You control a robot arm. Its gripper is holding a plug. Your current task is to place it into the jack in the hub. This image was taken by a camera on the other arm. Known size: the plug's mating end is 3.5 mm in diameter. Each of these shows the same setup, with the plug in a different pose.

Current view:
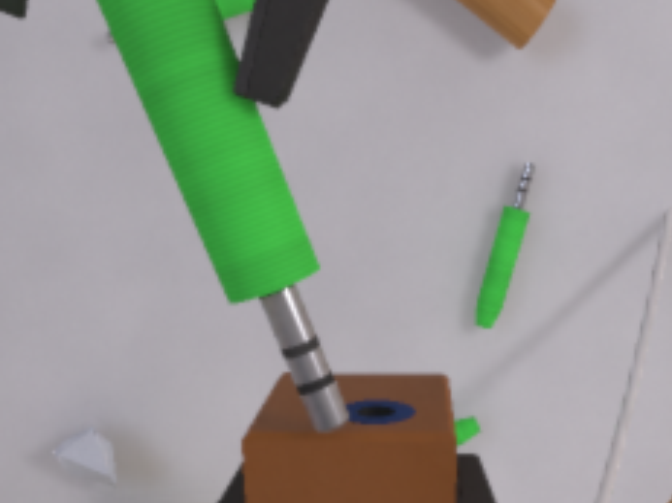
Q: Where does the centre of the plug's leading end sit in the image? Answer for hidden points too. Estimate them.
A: (333, 427)
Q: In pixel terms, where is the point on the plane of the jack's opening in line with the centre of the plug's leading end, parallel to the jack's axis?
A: (333, 433)

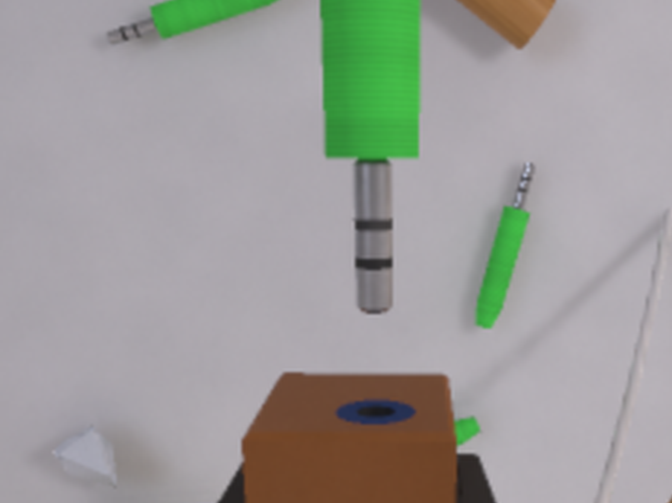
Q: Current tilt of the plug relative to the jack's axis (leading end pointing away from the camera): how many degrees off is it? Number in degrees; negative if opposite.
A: 0
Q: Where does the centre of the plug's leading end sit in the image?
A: (374, 311)
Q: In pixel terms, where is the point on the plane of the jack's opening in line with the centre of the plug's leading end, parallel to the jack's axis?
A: (375, 411)

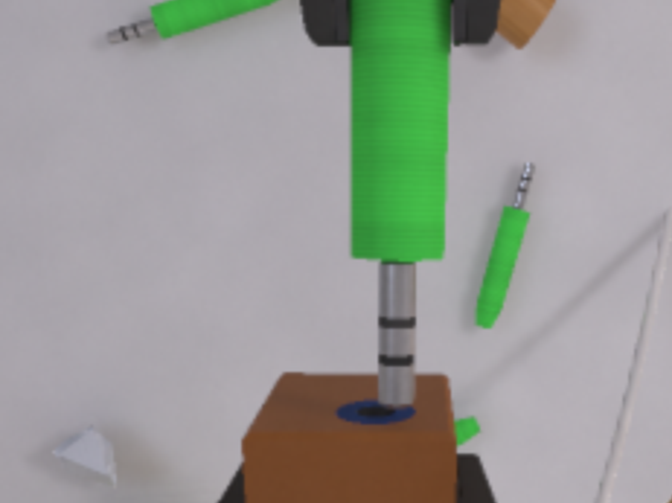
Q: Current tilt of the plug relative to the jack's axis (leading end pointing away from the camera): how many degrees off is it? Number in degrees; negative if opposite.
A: -4
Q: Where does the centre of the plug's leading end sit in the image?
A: (395, 405)
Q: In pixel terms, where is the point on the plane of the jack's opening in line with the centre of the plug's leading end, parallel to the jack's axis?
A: (395, 421)

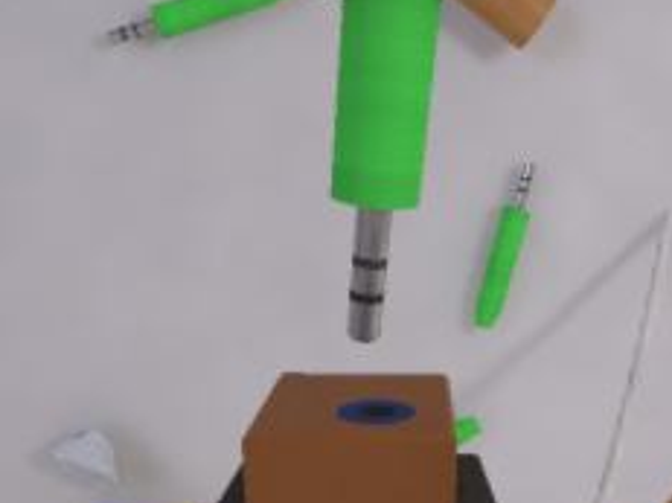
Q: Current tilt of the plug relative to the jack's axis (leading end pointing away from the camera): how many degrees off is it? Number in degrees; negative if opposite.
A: +7
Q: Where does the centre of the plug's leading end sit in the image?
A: (363, 338)
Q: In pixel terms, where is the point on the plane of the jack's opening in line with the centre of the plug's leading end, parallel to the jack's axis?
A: (364, 398)

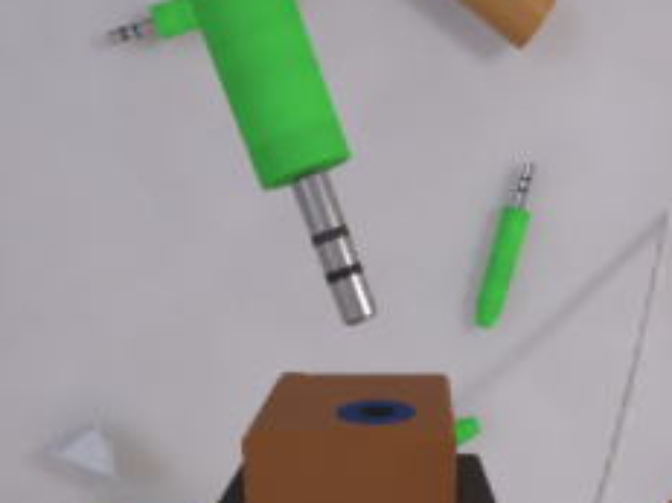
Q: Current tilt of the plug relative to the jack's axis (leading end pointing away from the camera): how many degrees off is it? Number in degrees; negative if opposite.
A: -8
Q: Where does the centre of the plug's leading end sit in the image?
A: (362, 321)
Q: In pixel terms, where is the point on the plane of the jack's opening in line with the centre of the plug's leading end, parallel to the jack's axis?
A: (363, 421)

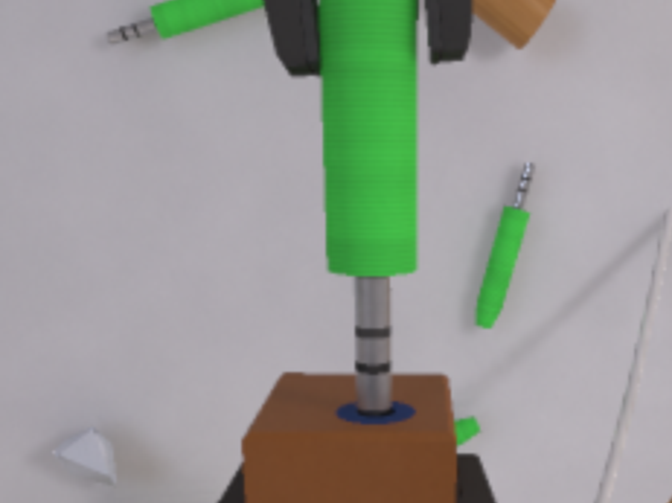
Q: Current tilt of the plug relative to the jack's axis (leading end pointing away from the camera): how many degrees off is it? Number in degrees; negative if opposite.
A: 0
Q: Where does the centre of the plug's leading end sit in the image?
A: (373, 410)
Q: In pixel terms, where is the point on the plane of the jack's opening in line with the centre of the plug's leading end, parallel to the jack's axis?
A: (373, 411)

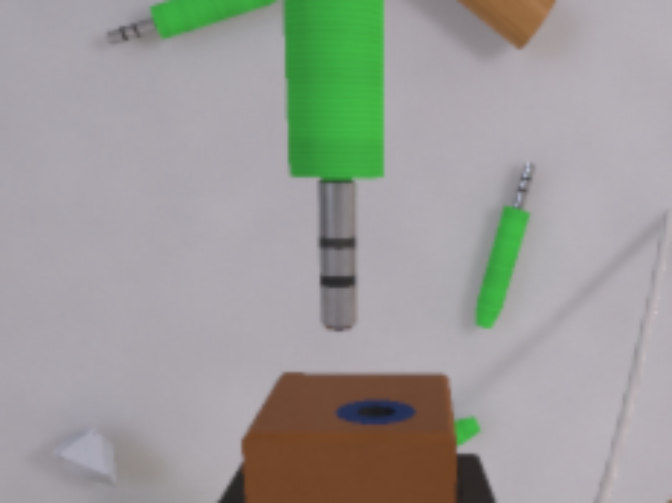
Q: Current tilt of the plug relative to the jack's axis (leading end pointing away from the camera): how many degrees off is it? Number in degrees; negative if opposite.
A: 0
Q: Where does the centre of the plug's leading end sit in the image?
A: (338, 328)
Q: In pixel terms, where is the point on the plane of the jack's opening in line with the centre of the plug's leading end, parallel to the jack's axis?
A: (341, 412)

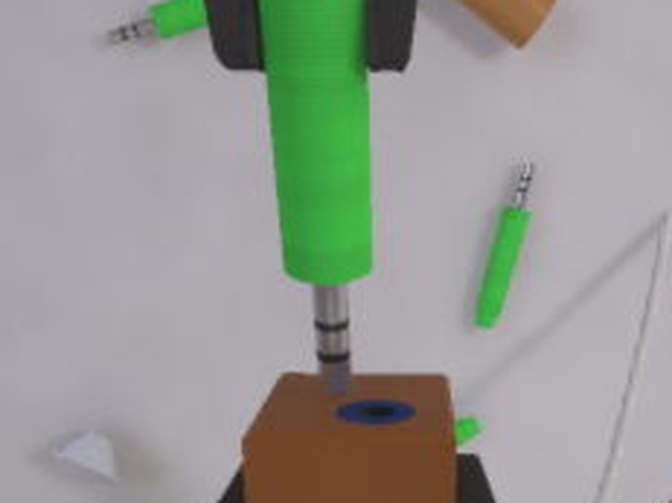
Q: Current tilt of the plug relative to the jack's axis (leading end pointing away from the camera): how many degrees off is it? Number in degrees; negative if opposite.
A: +16
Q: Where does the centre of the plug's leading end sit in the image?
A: (335, 390)
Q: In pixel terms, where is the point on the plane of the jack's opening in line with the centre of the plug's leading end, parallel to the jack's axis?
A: (336, 398)
